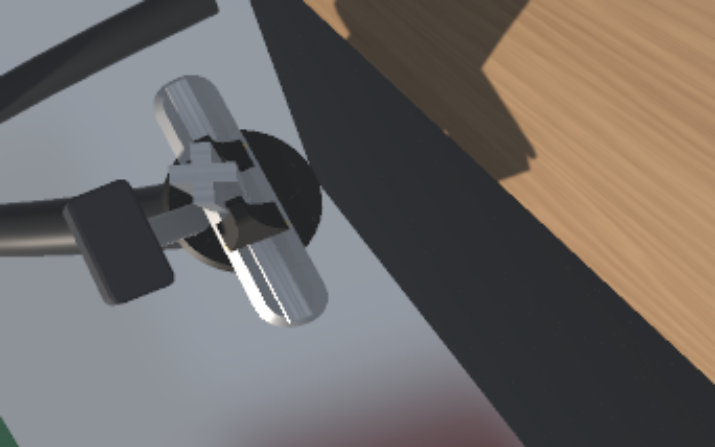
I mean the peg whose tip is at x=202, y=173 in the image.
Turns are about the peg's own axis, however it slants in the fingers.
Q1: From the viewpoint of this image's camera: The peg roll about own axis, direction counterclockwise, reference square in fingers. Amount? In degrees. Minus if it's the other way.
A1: -22
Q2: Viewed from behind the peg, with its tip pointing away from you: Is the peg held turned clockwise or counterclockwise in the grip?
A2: counterclockwise
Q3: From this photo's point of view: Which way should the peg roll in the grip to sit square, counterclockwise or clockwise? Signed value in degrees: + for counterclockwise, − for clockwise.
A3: 22
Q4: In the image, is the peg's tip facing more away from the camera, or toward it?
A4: toward
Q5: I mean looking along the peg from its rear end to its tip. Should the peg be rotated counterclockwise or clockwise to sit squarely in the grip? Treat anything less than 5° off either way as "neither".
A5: clockwise
